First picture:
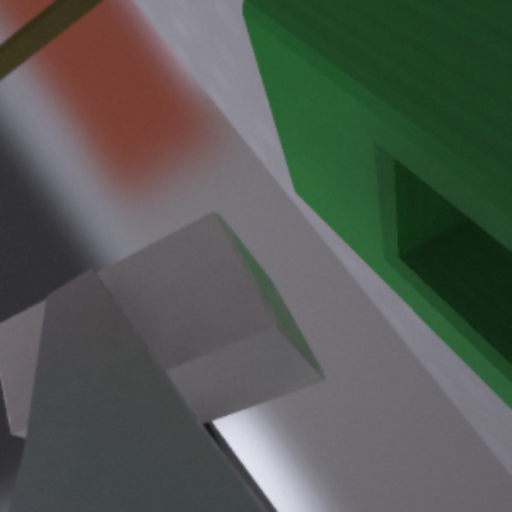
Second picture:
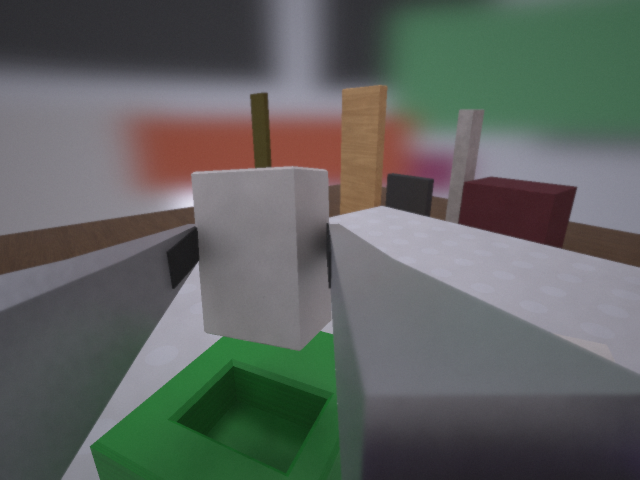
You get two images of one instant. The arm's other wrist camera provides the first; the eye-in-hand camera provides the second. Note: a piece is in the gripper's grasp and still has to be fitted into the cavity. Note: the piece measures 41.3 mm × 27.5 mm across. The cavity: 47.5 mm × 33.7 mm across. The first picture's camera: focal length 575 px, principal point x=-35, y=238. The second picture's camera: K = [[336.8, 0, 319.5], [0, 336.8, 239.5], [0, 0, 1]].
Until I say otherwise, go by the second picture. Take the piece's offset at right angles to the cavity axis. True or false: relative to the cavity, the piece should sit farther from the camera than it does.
False
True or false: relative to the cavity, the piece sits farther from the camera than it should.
True
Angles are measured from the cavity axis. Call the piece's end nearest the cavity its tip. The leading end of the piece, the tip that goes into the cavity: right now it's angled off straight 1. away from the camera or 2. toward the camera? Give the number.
2
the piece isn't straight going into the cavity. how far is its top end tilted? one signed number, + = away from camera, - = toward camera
+11°
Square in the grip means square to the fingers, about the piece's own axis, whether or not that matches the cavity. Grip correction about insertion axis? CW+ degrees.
-24°
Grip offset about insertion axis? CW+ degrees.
+24°
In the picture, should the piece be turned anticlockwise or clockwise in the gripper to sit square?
anticlockwise
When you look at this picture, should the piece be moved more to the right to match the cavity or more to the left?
left
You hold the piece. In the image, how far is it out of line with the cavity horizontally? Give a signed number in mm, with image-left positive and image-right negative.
-8.1 mm
